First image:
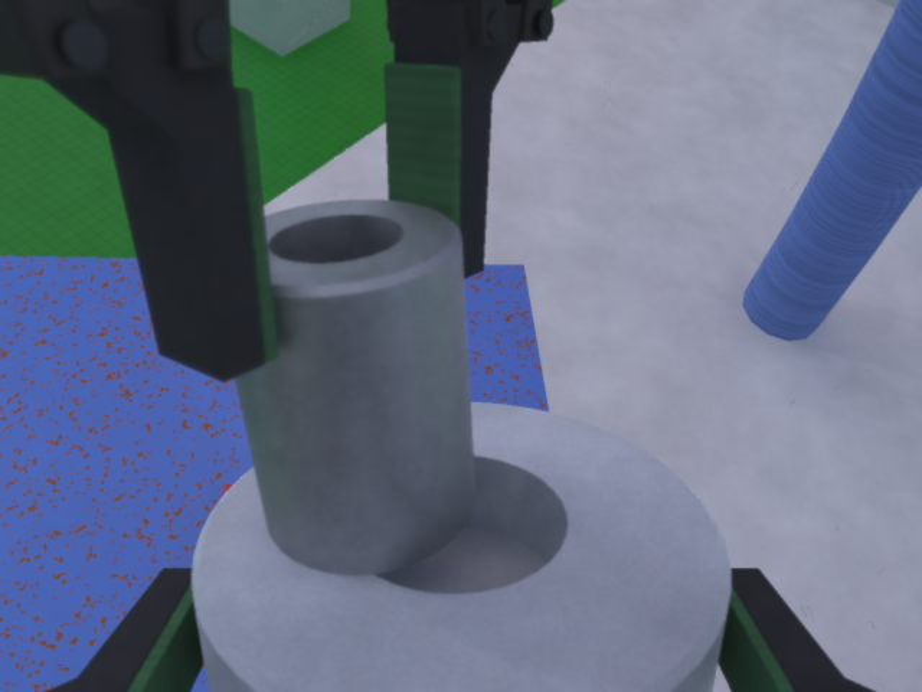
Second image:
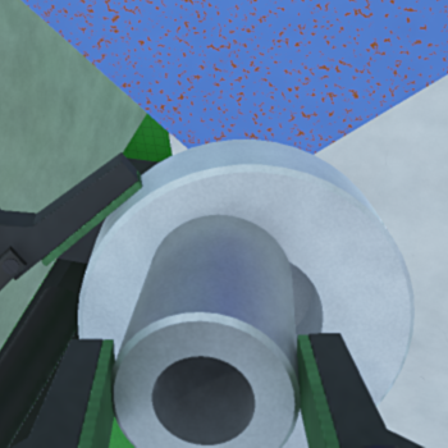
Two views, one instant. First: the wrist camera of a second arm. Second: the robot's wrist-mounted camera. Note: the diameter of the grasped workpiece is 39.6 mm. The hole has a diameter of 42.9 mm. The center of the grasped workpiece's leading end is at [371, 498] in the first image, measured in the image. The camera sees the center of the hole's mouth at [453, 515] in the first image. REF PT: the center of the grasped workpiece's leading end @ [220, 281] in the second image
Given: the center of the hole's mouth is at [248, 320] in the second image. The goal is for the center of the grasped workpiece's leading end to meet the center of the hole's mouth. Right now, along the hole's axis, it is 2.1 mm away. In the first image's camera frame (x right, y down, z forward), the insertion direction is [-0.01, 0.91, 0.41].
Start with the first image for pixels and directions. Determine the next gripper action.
Tilt the grasped workpiece's rear end 4 degrees to the right and 4 degrees further from the camera, pivoting on its leading end. Shift the grasped workpiece 15 mm to the right and 3 mm nearer to the camera. Then slide it straight in.
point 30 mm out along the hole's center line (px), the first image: [453, 371]
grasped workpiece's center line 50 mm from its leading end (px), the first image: [338, 252]
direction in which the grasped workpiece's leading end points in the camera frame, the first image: [0.05, 0.88, 0.48]
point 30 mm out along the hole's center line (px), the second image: [256, 384]
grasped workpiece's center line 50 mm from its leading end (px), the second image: [204, 393]
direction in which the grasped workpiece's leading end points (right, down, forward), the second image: [0.09, -0.28, 0.96]
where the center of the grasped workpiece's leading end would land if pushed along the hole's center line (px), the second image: [220, 277]
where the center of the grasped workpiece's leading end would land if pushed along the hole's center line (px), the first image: [372, 507]
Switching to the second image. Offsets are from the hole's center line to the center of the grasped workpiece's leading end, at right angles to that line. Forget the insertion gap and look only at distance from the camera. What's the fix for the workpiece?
Move it away from the camera.
